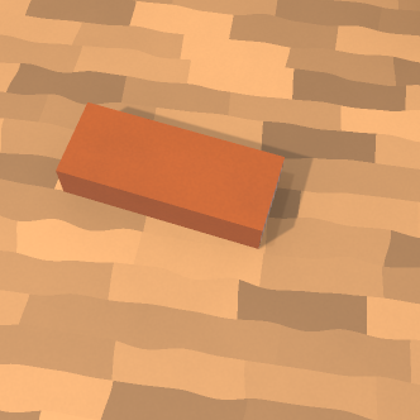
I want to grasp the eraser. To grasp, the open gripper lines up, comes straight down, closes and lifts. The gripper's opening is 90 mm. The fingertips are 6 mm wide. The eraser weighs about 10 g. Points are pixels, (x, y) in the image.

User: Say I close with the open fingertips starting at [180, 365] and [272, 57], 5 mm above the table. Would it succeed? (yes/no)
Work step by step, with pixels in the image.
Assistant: Way in: clear.
The fingers overlap it by 6 mm from their tips.
Width at the pads: 20 mm
Once gripped, the pads press on it head-on.
Weight: about 10 g
Center of mass: [171, 174], 16 mm horizontally from the middle of where it's gripped
The pads can hold that.
Answer: yes
